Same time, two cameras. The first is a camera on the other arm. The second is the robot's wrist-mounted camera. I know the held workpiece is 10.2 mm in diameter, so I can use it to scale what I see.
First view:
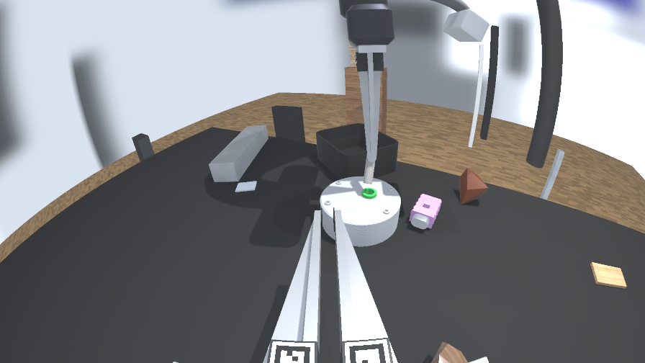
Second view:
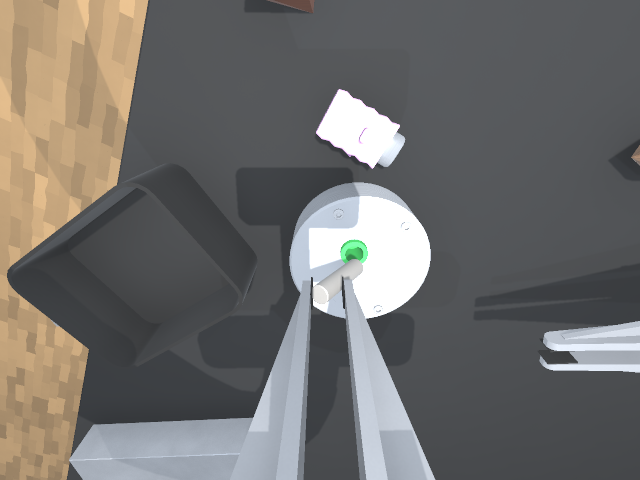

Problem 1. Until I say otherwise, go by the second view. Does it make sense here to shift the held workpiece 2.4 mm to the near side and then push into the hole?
No. Swing the held workpiece's tail end 29° right and 15° to the far side, pivoting on its tip. Then make that move, and guide it straight in.
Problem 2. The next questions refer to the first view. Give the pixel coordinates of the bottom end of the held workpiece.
(367, 183)
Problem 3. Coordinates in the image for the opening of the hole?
(369, 191)
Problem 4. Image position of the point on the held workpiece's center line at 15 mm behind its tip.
(369, 170)
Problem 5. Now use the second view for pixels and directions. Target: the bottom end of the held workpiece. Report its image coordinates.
(355, 266)
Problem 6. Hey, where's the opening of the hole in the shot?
(354, 254)
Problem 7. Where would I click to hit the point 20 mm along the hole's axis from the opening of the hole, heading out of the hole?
(357, 271)
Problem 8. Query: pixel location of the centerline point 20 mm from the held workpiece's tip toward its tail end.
(340, 278)
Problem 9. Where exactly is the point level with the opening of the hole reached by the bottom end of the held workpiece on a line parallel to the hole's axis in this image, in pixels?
(354, 257)
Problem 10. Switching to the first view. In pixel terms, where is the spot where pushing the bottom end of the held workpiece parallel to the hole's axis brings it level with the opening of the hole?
(367, 191)
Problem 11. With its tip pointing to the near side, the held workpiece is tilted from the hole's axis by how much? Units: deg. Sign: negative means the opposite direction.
31
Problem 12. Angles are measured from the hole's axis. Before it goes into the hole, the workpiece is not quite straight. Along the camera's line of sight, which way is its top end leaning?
Away from the camera
